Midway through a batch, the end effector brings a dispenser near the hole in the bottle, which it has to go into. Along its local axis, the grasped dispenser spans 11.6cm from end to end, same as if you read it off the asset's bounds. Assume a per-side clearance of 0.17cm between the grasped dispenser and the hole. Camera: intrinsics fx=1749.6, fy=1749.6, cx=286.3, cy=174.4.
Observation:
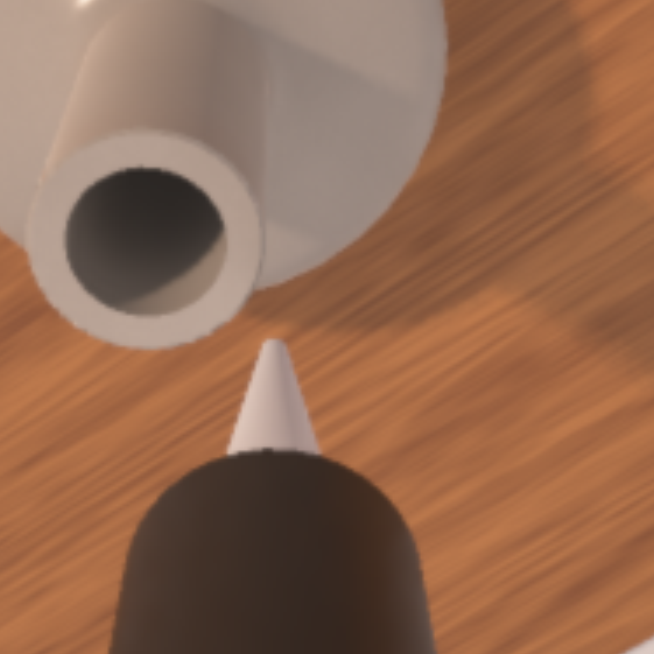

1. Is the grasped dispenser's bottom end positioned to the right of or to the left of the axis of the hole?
Right
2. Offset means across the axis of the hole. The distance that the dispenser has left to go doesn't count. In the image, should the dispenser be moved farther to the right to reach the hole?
No
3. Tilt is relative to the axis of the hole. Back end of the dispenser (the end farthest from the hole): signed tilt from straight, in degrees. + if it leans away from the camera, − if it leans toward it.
-7°
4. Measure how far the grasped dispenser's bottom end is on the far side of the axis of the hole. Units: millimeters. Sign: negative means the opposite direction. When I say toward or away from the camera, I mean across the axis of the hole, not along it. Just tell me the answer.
8.1
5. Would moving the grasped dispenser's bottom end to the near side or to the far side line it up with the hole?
Near side
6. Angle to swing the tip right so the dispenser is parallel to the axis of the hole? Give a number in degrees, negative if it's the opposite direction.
-1
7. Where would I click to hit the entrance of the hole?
(145, 243)
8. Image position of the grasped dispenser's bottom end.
(274, 350)
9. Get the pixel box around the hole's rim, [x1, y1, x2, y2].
[64, 167, 226, 316]
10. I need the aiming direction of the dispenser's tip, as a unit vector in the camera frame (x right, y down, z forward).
[-0.01, -0.24, 0.97]
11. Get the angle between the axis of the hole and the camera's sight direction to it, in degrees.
23°
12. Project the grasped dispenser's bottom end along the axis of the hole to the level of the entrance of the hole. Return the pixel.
(274, 337)
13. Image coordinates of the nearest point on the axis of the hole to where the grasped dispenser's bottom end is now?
(143, 254)
